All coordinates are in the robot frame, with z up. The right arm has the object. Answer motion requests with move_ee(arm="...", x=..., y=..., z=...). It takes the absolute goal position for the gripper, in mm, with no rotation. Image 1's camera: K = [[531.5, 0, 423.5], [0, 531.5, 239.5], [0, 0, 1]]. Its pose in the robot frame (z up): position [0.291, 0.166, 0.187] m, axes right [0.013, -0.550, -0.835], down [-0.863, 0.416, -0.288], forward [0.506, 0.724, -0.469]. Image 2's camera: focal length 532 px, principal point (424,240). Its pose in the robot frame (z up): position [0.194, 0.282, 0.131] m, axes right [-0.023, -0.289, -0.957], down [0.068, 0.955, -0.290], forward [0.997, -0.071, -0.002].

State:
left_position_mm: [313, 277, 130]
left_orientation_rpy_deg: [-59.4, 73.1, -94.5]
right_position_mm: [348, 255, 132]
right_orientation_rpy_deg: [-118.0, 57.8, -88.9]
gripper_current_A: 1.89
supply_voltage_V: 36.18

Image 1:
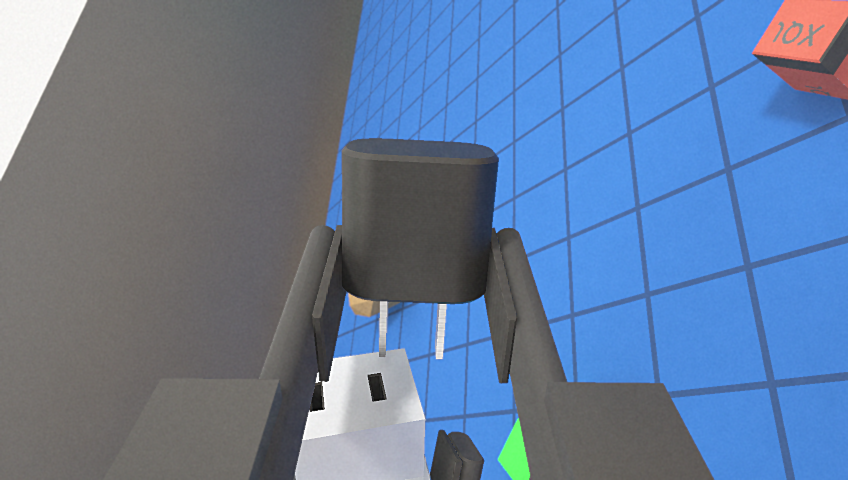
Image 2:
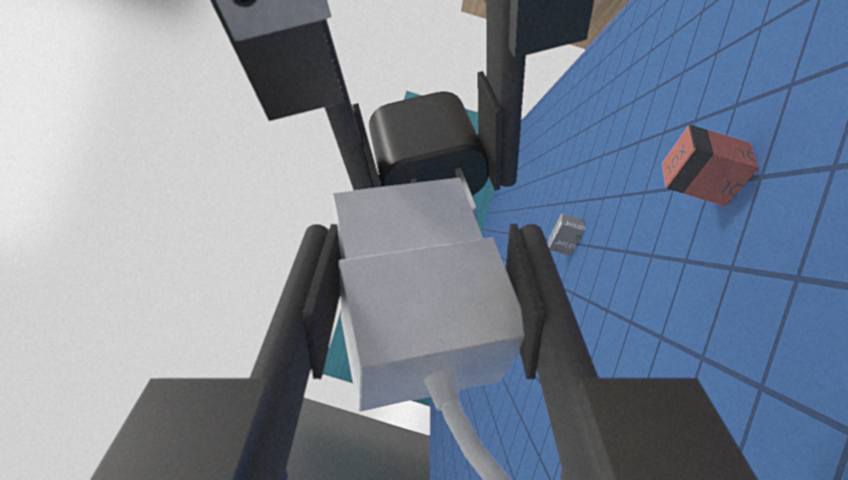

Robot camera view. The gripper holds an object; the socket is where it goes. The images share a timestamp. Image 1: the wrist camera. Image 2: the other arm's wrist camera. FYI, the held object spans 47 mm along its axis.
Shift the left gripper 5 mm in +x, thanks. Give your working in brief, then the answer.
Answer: Now at [313, 277, 130]
Move by [5, 0, 0]
x: 313 + 5 = 318
y: 277 + 0 = 277
z: 130 + 0 = 130
So: move_ee(arm="left", x=318, y=277, z=130)

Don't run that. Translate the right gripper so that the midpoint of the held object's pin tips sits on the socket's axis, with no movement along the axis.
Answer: move_ee(arm="right", x=338, y=257, z=146)
